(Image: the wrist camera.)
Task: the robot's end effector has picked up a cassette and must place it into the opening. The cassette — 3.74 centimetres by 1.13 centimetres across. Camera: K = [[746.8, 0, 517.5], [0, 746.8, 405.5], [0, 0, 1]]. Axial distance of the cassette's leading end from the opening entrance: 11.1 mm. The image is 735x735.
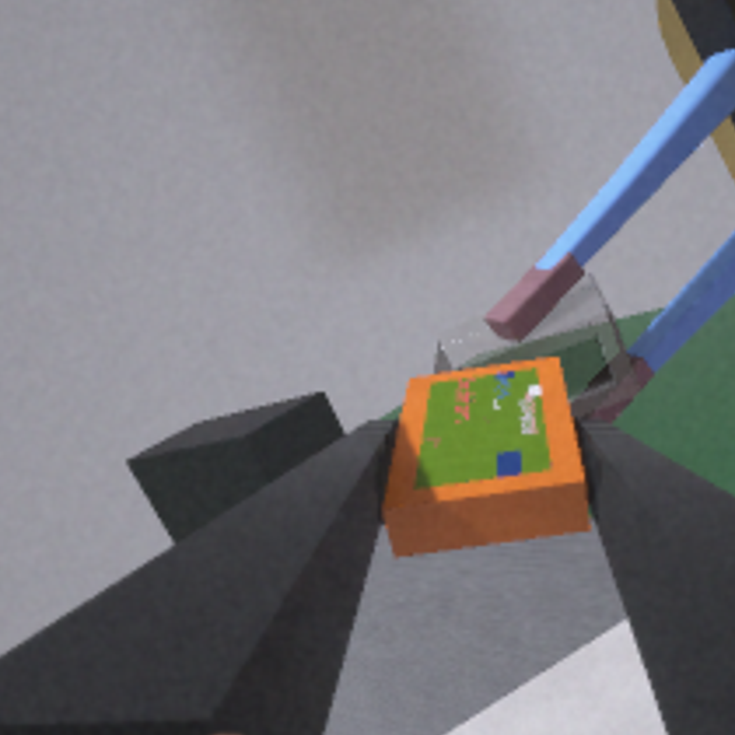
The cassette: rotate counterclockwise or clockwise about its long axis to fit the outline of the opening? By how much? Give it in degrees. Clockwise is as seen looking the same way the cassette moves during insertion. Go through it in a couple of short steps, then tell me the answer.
Across its leading end, its midline runs from [414, 398] to [561, 376]
Matched to the opening, that would run from [419, 413] to [556, 360]
So it's rolled about 14° clockwise
Answer: counterclockwise, 14 deg
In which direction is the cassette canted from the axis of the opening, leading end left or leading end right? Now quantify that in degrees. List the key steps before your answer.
Leading end at [487, 387]
50 mm back along its center line: [487, 500]
If it were straight, that would be at [489, 492]
The difference has a component of 3.4 px left
At about 5.23 px/mm, that's 3.4 / 5.23 = 0.7 mm
Its back end leans asin(0.7 / 50) = 1° that way, so its leading end points right
Answer: right, 1 deg
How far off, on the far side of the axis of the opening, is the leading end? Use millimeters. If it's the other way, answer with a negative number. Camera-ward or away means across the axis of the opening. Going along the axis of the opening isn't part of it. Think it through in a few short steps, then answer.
Leading end at [487, 387], opening at [536, 388]
Gap along the axis ≈ 11.1 mm
Pushed straight in, it lands at [486, 370]
Its miss has a component of 22.5 px closer to the camera
Scale that way ≈ 3.45 px/mm
Offset = 22.5 / 3.45 = 6.5 mm
Answer: -6.5
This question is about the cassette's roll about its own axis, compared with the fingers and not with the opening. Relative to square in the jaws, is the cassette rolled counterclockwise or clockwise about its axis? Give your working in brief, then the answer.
Across its leading end, its midline runs from [414, 398] to [561, 376]
Square in the fingers, that would run from [412, 387] to [561, 387]
So it's rolled about 9° counterclockwise
Answer: counterclockwise
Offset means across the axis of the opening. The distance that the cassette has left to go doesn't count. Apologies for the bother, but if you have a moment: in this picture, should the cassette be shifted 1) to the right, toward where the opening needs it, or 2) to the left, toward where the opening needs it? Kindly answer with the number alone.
1
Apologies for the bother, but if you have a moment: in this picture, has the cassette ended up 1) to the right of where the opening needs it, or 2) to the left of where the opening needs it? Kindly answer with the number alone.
2
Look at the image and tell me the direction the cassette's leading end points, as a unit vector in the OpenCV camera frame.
[-0.04, -0.46, 0.89]
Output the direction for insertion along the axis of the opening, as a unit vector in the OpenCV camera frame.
[-0.05, -0.42, 0.90]
